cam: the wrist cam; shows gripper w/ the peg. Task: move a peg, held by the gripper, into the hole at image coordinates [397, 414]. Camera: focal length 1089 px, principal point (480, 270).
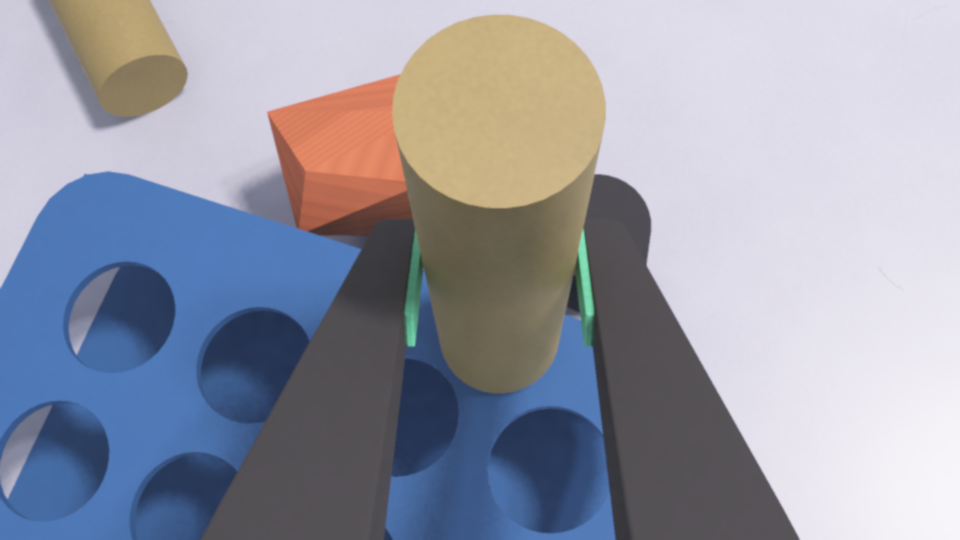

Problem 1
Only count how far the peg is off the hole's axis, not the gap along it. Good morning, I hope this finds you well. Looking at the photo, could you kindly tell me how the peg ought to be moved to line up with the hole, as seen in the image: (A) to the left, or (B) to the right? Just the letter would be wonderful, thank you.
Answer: A
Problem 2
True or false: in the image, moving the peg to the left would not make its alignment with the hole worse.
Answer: True
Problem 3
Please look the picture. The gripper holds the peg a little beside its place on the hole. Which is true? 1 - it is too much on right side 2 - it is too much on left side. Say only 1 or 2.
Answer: 1
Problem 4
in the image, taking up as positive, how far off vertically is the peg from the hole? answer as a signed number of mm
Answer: +13.7 mm
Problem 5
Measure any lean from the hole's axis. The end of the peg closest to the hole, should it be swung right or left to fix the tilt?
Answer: It should be swung right.
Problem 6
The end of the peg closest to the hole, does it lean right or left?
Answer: It leans left.
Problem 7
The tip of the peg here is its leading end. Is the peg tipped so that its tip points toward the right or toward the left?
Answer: Its tip points toward the left.
